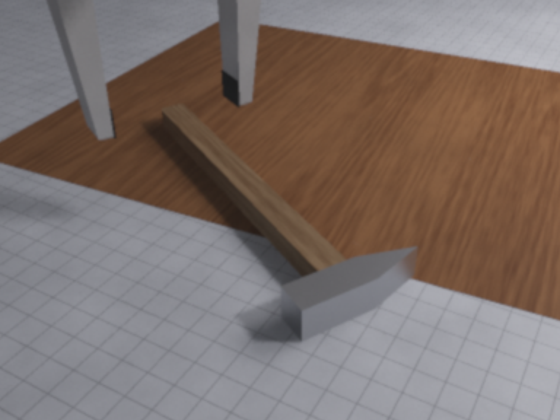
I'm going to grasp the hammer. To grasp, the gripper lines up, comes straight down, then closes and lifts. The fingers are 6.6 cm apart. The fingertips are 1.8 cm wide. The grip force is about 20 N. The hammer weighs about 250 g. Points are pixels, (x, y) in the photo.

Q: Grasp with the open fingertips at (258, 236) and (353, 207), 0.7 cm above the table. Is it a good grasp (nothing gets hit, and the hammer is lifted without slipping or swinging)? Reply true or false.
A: true
